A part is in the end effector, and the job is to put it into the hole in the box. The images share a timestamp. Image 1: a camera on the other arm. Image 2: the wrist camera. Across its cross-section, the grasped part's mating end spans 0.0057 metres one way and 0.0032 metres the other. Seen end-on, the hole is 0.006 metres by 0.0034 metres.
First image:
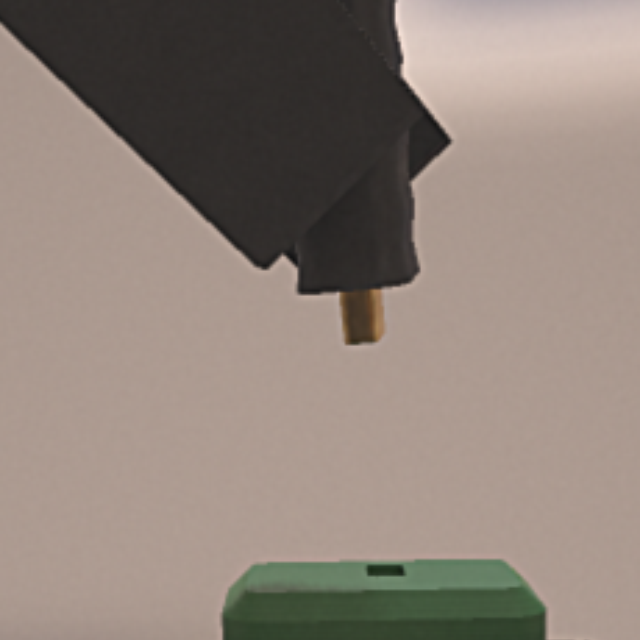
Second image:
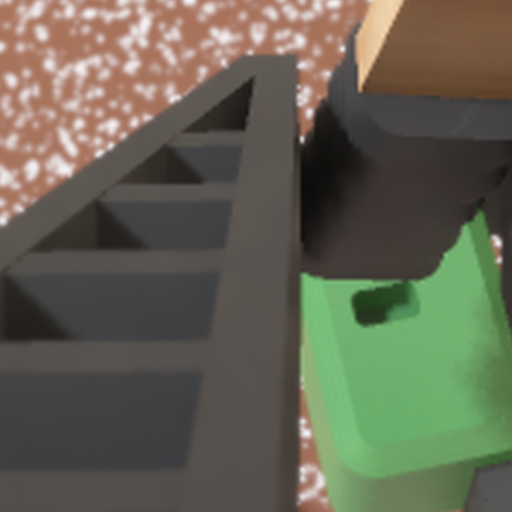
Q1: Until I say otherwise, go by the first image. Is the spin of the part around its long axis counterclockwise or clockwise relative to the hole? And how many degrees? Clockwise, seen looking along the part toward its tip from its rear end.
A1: Clockwise, 11 degrees
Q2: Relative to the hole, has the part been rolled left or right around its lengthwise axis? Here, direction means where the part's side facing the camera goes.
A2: Left
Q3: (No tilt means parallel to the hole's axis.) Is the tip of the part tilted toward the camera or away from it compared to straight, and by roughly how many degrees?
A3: Away from the camera, 8°
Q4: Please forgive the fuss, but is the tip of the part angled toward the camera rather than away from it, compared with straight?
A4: No
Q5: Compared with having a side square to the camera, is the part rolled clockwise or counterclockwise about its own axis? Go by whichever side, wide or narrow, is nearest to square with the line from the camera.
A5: Clockwise
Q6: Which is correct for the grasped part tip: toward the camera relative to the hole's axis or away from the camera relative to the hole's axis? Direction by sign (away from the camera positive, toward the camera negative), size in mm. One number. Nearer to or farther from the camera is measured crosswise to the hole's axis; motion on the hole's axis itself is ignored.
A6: +4.1
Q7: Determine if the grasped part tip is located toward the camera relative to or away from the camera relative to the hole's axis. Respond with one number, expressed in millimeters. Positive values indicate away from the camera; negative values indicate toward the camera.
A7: +4.1
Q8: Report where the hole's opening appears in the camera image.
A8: (385, 570)
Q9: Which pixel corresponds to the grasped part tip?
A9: (365, 338)
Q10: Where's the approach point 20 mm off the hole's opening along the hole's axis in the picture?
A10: (383, 343)
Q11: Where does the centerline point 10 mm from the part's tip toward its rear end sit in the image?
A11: (354, 223)
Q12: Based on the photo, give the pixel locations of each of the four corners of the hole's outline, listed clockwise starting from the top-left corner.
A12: (365, 564), (402, 564), (406, 576), (367, 576)
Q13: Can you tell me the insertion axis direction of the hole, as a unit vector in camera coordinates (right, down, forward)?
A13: [0.02, 0.97, 0.23]
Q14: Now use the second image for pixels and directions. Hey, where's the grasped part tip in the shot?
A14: (351, 238)
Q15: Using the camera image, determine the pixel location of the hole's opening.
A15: (385, 304)
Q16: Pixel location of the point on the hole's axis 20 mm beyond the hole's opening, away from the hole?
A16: (399, 212)
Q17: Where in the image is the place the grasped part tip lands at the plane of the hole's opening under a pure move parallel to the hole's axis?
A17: (343, 329)
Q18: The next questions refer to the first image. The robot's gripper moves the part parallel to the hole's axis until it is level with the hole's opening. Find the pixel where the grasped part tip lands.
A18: (367, 562)
